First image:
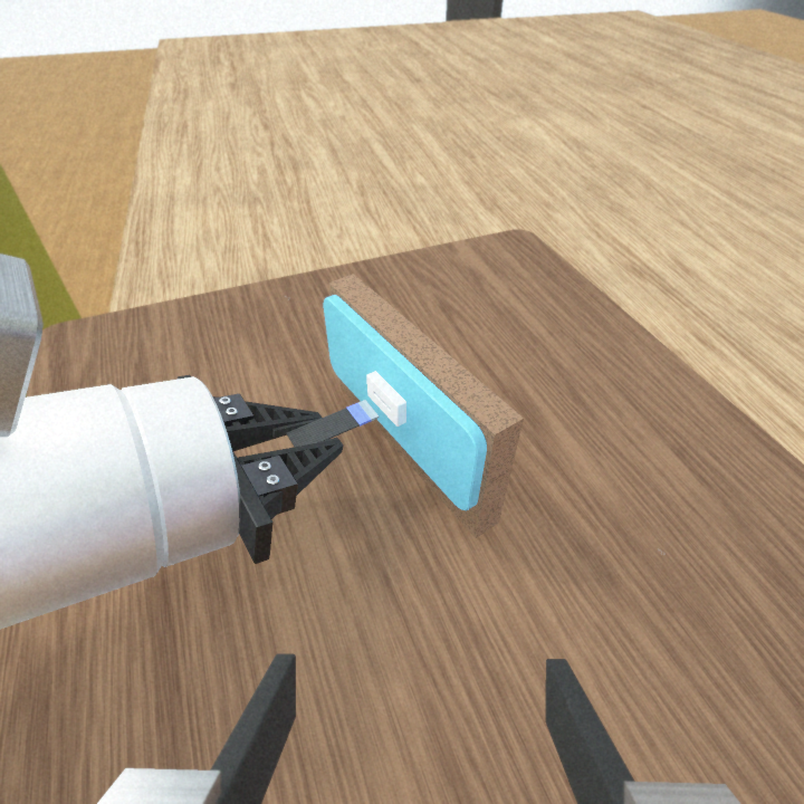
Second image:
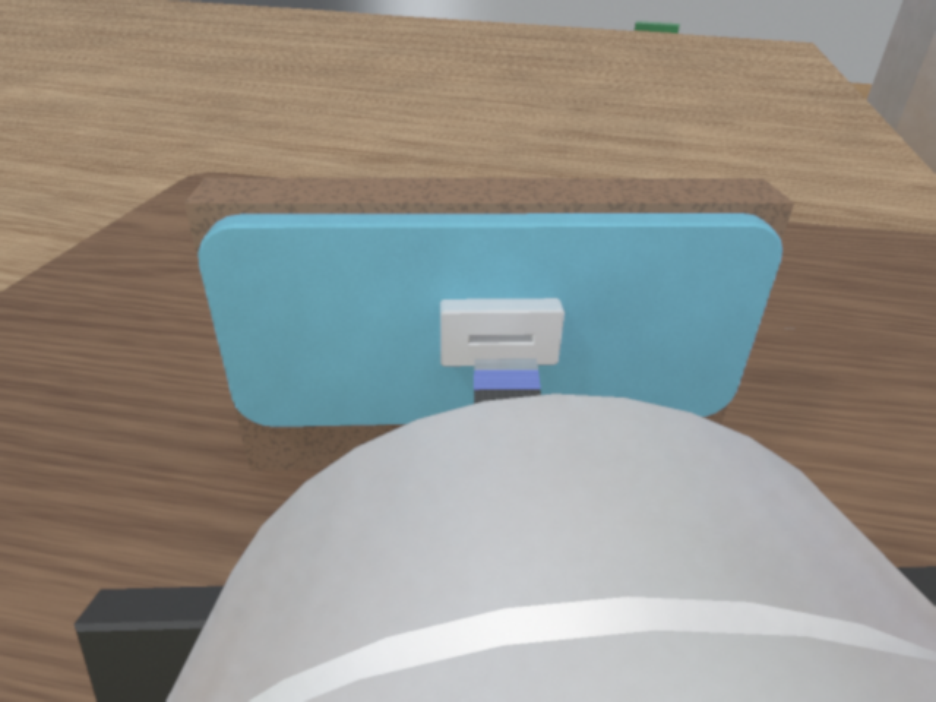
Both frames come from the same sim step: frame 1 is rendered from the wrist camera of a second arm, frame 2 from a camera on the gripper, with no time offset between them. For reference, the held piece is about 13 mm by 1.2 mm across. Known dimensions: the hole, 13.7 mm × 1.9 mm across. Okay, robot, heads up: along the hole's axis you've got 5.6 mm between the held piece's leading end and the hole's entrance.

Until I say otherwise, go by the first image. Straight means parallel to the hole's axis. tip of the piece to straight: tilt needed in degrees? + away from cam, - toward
+2°

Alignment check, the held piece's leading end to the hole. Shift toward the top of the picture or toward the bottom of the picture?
Up

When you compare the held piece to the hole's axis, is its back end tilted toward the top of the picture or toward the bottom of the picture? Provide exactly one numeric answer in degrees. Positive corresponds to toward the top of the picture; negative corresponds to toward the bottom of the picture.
+3

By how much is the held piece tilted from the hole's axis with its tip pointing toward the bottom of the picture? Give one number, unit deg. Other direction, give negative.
+3
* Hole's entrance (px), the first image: (381, 400)
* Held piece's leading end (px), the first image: (372, 408)
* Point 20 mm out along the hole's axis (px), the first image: (344, 418)
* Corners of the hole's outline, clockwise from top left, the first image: (373, 391), (389, 408), (389, 410), (373, 393)
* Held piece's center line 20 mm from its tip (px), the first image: (333, 425)
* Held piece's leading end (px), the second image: (505, 360)
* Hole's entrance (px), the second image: (501, 339)
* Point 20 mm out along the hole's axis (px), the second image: (511, 398)
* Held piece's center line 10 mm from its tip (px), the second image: (507, 390)
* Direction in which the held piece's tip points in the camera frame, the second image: [0.01, -0.57, 0.82]
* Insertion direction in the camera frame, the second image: [-0.05, -0.57, 0.82]
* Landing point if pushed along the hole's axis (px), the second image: (502, 345)
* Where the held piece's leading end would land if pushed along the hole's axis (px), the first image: (382, 403)

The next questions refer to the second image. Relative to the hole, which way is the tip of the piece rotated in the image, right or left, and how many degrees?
Right, 4 degrees
